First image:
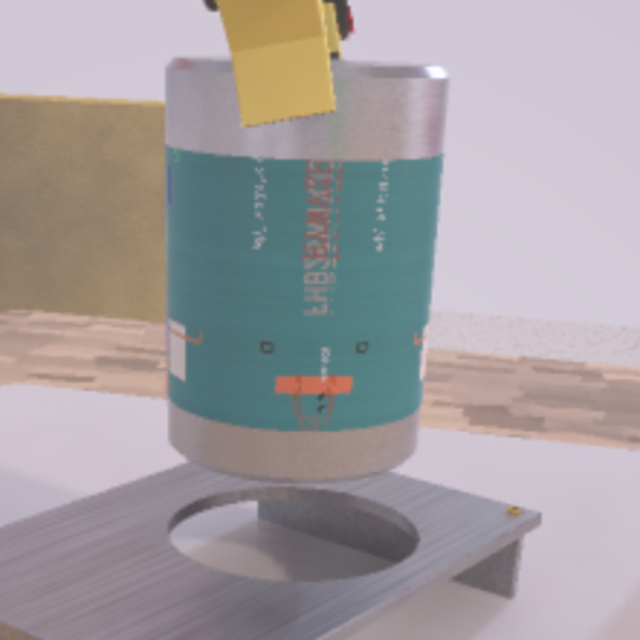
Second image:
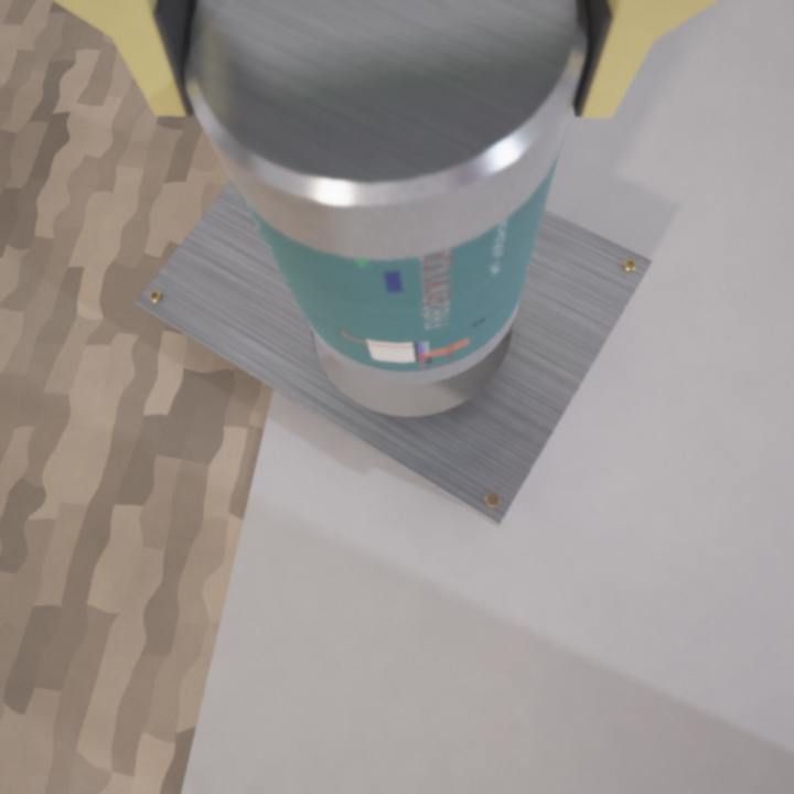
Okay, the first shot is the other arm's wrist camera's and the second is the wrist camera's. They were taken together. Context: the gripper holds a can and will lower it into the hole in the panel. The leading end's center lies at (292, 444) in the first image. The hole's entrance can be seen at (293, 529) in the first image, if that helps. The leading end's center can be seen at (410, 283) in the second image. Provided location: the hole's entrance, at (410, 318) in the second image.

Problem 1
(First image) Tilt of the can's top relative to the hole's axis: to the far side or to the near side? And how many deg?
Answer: 0°
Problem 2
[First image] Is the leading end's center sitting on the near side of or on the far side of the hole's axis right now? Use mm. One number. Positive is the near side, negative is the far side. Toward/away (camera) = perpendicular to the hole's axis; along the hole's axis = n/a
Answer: -1.4
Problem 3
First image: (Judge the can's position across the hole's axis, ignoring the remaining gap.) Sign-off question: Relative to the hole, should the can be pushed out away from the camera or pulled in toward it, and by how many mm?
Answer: In toward the camera, 1.4 mm
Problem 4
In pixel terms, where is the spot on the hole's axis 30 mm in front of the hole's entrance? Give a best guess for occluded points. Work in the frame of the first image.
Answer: (297, 414)
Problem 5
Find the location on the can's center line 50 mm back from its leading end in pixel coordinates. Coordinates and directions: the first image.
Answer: (300, 234)
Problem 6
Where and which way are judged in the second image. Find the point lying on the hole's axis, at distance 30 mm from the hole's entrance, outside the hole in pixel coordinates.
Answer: (404, 273)
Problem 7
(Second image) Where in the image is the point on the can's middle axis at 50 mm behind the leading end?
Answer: (397, 170)
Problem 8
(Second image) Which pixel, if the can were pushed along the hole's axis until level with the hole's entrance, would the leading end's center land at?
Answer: (414, 315)
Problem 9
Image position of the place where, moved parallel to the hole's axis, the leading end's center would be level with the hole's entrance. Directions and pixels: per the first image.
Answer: (288, 527)
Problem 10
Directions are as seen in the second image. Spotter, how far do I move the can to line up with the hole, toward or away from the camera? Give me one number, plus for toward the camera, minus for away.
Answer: +1.1 mm
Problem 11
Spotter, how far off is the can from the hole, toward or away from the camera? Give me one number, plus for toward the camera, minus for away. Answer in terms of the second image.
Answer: -1.1 mm
